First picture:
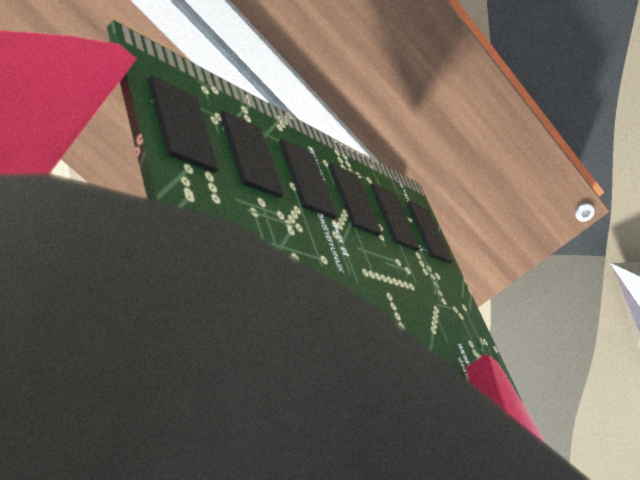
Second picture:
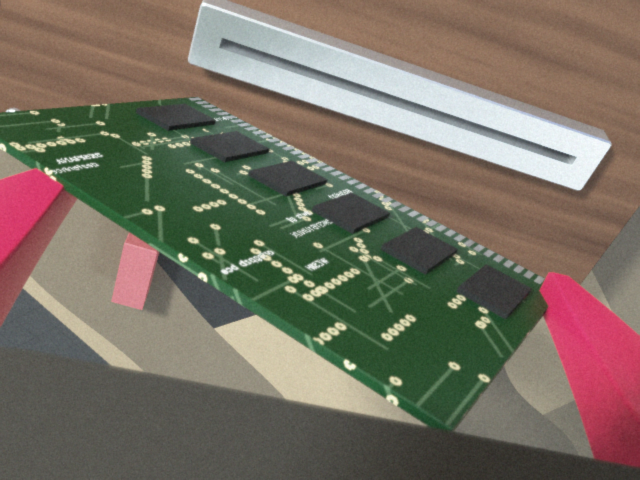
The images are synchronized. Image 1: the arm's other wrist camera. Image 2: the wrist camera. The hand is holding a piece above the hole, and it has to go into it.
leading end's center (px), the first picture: x=301, y=123
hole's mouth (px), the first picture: x=247, y=72
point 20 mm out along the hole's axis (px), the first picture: x=244, y=98
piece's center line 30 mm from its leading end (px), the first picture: x=352, y=255
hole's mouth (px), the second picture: x=405, y=104
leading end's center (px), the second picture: x=358, y=184
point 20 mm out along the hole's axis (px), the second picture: x=410, y=147
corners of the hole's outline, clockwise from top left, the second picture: x=227, y=39, x=572, y=155, x=567, y=163, x=224, y=49
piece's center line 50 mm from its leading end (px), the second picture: x=195, y=240
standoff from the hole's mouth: 30 mm
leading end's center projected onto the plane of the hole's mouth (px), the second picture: x=358, y=116
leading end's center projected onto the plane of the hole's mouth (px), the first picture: x=295, y=82
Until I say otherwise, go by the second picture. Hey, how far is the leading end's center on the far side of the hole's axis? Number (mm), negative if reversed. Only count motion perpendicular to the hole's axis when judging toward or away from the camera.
2
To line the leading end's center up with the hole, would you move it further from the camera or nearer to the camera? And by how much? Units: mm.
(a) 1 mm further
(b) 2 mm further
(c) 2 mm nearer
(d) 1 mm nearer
c
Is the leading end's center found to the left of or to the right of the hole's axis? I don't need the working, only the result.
left
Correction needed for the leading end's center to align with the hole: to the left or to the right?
right
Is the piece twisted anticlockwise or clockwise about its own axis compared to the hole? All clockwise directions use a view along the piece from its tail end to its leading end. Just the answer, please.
anticlockwise
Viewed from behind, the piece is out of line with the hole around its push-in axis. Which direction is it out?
Counterclockwise
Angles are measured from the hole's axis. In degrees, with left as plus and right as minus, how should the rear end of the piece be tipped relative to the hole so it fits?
-25.8°
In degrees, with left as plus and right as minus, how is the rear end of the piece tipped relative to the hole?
+25.8°
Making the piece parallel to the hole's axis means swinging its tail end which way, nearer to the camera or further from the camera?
further
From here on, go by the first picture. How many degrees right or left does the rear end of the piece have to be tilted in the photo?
14.6° left.
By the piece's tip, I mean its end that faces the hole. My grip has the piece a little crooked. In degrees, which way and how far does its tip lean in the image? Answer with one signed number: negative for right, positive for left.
14.6°
